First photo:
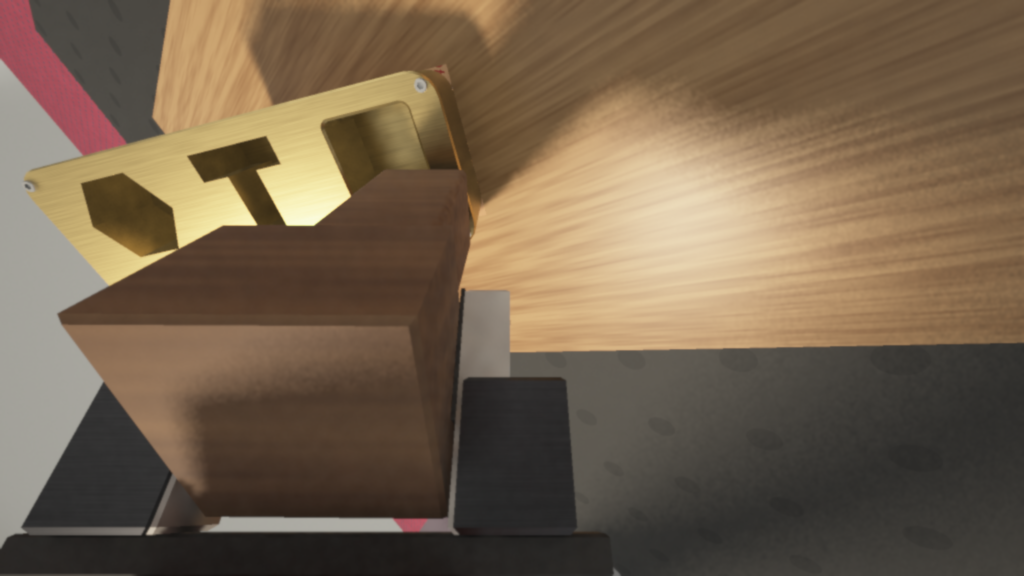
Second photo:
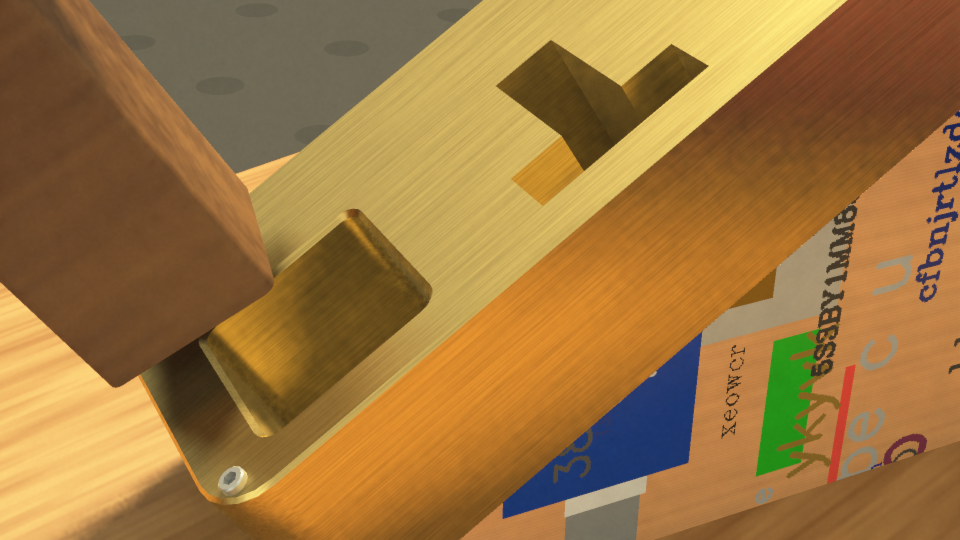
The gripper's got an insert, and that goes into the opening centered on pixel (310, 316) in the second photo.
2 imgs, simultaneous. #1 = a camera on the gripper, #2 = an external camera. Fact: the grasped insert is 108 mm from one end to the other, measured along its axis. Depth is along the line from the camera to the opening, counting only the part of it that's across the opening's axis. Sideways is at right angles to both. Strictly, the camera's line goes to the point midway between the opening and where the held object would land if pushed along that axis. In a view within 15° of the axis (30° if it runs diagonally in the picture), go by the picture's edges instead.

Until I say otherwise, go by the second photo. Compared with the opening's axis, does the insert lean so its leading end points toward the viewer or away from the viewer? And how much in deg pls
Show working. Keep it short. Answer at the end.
If it were straight, the insert would be seen about 59° from end-on
It's seen about 58° from end-on
Its back end leans 59 - 58 = 1° toward the viewer, so its leading end points away from the viewer
Answer: 1° away

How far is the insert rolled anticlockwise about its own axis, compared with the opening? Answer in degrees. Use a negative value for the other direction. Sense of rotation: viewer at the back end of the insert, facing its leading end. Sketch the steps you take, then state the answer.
Across its leading end, its midline runs from [103, 332] to [260, 232]
Matched to the opening, that would run from [106, 343] to [255, 222]
So it's rolled about 12° clockwise
Answer: -12

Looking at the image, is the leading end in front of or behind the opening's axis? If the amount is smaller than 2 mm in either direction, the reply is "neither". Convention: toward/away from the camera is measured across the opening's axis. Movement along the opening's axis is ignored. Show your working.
The second photo: leading end at [181, 282], opening at [310, 316]
The first photo: leading end at [428, 210], opening at [380, 158]
Let g be the gap along the axis, d the offset away from the second photo's camera, and s the offset to the right in the second photo
s ≈ -11.9 mm
In the second photo it looks 18.8 mm out along the axis: 0.81 g + 0.58 d + 0.02 s = 18.8
In the first photo it looks 25.5 mm across the axis (down is positive): 0.97 d - 0.26 s = 25.5
Solving: g = 7.0 mm, d = 23.1 mm
Answer: behind

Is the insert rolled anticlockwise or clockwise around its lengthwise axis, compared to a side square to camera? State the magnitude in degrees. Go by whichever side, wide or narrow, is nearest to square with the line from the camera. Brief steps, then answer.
Across its leading end, its midline runs from [103, 332] to [260, 232]
Square to the camera, that would run from [109, 347] to [251, 218]
So it's rolled about 18° clockwise
Answer: 18° clockwise

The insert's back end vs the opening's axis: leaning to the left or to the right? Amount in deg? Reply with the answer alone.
0°

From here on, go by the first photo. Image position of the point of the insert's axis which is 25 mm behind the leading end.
[413, 234]

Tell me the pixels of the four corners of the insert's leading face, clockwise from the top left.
[380, 169], [466, 169], [470, 248], [394, 247]

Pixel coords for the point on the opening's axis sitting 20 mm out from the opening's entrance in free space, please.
[362, 171]

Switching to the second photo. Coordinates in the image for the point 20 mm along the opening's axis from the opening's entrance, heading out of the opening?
[240, 237]

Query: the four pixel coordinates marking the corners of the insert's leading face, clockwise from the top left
[96, 277], [245, 181], [276, 288], [111, 392]

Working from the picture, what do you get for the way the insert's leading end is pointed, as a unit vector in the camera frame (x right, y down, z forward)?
[0.46, 0.63, 0.63]

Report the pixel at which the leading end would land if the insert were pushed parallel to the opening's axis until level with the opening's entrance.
[204, 306]

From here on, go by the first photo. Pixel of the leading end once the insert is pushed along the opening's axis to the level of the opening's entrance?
[431, 205]
